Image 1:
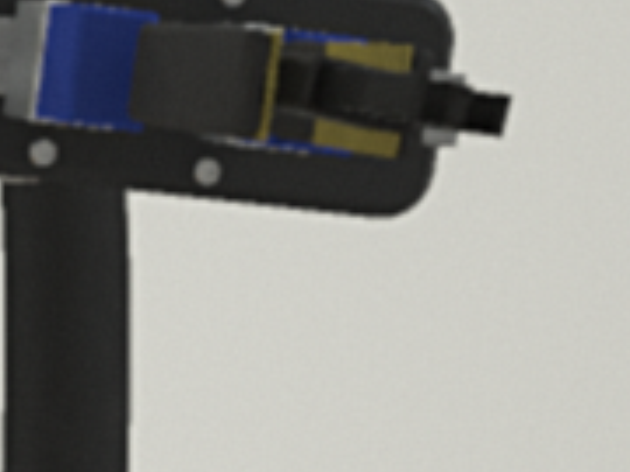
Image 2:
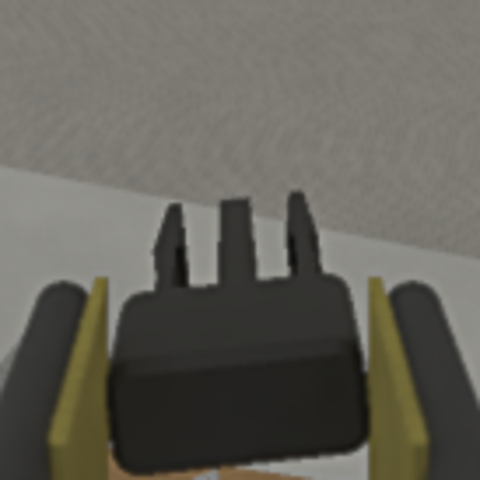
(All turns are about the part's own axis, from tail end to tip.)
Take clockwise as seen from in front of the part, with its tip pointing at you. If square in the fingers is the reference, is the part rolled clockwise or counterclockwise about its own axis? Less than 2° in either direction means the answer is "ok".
Clockwise

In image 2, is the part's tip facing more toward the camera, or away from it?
Away

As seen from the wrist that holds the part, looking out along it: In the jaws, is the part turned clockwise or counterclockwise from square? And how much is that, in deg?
Counterclockwise, 6°
